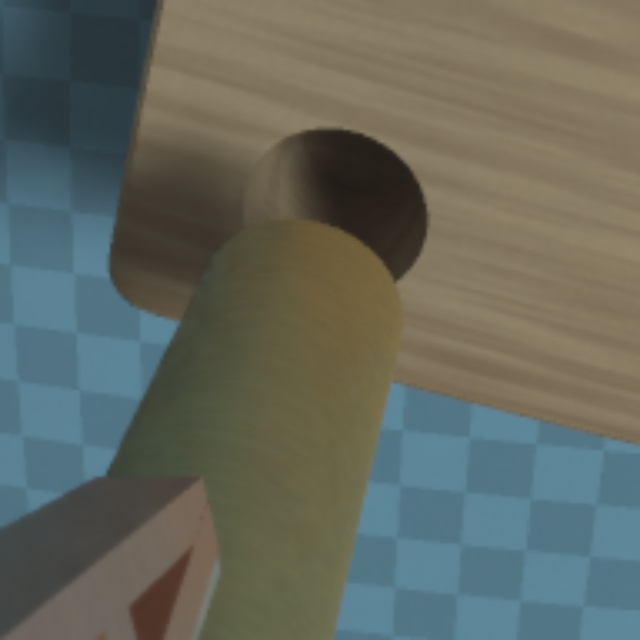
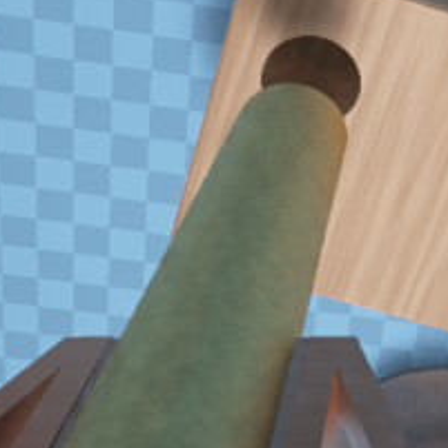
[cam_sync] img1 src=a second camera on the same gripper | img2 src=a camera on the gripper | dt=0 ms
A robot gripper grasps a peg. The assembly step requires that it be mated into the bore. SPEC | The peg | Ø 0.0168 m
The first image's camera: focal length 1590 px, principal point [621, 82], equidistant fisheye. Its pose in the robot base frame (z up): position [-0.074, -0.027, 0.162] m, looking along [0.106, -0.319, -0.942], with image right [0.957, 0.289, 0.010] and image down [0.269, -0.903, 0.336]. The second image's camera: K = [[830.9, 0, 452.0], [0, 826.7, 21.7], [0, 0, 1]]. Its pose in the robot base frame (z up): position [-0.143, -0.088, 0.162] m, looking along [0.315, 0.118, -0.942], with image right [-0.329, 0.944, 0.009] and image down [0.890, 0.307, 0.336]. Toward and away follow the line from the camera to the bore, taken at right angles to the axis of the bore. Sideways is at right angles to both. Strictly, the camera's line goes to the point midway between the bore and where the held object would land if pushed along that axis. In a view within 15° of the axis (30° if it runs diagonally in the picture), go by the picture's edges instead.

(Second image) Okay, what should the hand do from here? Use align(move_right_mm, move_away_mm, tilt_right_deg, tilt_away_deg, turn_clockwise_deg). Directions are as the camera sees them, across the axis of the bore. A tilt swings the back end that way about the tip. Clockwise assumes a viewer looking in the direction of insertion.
align(-0.1, -0.2, 0, 0, 0)
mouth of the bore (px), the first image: [334, 215]
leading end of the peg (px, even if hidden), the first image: [304, 301]
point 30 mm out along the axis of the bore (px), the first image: [273, 381]
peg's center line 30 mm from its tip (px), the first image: [230, 512]
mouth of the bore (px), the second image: [311, 82]
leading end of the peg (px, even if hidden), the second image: [294, 128]
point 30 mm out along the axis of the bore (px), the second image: [277, 170]
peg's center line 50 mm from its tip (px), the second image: [204, 367]
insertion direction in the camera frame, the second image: [-0.01, -0.34, 0.94]
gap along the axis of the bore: 17.0 mm
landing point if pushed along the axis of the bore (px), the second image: [311, 83]
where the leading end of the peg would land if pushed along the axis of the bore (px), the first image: [336, 215]

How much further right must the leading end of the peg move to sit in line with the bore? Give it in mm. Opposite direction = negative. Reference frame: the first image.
-0.2

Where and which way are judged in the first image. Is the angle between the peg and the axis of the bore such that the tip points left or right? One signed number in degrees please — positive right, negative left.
0
